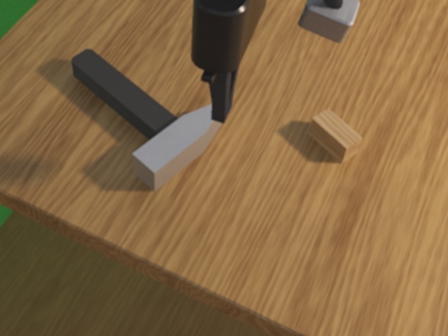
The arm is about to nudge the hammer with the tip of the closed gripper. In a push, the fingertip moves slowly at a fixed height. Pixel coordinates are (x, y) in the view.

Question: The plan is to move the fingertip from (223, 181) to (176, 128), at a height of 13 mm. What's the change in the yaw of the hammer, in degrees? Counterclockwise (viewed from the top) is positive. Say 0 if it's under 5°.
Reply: 28
